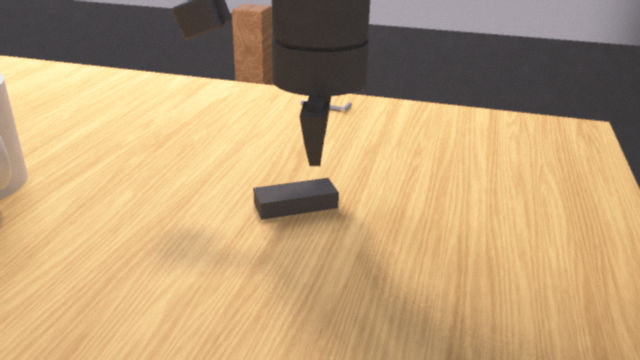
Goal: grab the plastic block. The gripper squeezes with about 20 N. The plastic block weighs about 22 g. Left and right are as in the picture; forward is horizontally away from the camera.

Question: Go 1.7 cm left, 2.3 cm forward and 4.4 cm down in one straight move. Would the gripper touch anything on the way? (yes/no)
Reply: yes
